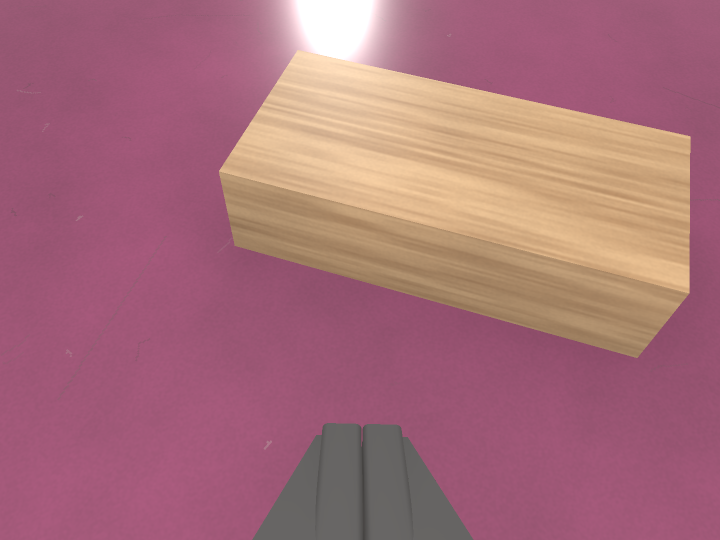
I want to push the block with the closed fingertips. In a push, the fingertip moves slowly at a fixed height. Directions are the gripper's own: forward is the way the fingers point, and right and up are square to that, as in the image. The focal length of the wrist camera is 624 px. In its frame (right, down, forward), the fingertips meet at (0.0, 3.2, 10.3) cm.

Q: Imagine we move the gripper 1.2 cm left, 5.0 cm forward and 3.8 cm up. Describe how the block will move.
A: It slides, and turns clockwise by about 20° (seen from above).

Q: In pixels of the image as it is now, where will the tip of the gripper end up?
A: (308, 185)

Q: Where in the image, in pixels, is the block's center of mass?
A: (455, 192)

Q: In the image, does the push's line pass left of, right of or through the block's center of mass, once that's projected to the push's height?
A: Left of it

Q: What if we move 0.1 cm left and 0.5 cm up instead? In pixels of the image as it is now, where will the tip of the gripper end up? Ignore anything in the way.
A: (352, 437)

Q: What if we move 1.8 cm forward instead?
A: (359, 410)
